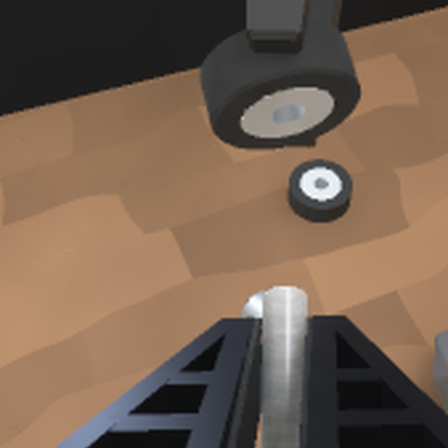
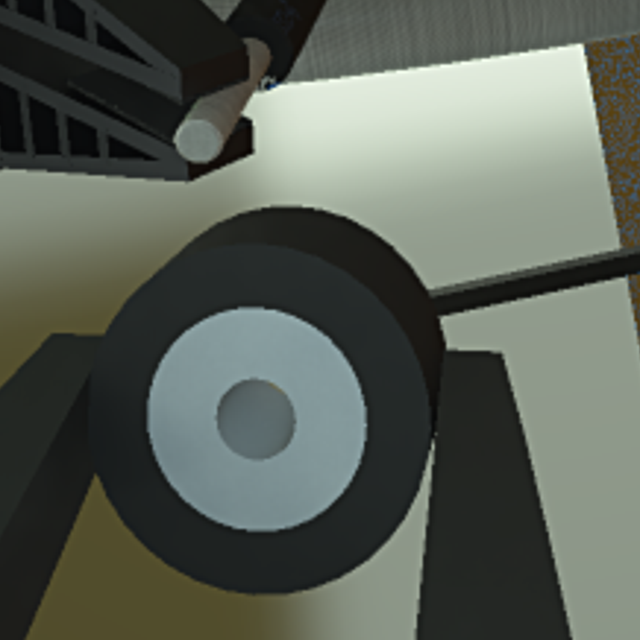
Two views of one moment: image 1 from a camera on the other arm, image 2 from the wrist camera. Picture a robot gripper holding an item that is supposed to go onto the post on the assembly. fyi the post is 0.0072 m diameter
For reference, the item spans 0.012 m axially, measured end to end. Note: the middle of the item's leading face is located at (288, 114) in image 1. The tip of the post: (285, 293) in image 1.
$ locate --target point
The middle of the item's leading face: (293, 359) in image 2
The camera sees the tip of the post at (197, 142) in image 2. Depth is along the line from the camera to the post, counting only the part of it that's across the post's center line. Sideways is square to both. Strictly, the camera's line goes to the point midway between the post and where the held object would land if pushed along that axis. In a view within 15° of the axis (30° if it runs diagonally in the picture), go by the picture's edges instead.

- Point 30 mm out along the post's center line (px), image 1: (285, 132)
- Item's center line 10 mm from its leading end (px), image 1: (276, 74)
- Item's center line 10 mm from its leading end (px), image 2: (264, 406)
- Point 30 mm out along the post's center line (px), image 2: (125, 259)
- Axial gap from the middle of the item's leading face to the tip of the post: 49.1 mm
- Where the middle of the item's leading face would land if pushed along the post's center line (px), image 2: (361, 137)
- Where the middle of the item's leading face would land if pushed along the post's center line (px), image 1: (287, 338)
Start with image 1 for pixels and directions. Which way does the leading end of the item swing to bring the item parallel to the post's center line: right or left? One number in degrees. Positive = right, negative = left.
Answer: -14
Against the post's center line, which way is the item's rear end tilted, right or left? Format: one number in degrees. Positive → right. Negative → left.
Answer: -14
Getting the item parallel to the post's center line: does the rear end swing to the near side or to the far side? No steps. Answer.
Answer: Far side
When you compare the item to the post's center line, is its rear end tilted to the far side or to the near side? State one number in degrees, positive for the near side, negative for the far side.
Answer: +3
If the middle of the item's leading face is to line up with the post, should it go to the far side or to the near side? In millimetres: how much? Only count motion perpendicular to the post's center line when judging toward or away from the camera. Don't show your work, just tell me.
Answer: Near side, 24.8 mm
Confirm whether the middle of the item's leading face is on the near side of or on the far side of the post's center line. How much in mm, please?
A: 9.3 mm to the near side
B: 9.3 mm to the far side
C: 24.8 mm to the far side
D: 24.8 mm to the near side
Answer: C
